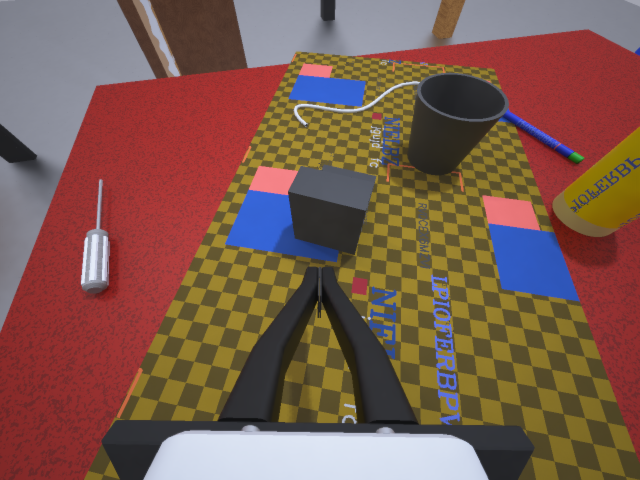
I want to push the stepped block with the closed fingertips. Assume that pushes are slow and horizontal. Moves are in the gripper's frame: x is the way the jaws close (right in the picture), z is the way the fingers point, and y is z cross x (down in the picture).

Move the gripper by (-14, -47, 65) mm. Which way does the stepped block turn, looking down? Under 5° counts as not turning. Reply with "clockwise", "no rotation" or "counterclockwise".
clockwise

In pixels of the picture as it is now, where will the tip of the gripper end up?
(304, 182)

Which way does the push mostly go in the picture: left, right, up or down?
up

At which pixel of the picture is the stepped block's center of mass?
(333, 207)

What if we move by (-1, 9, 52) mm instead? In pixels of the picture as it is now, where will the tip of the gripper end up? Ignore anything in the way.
(318, 254)

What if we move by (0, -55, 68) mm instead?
(321, 171)

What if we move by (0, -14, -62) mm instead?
(319, 327)

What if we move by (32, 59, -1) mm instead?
(363, 349)
